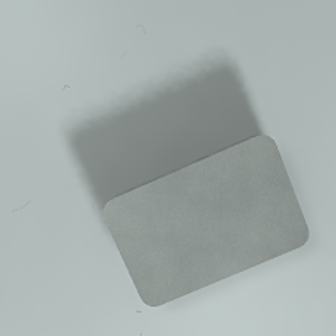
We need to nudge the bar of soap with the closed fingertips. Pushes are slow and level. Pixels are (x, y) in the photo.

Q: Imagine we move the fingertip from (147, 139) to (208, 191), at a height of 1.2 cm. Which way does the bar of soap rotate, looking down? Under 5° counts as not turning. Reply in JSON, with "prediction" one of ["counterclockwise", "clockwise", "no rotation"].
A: {"prediction": "clockwise"}
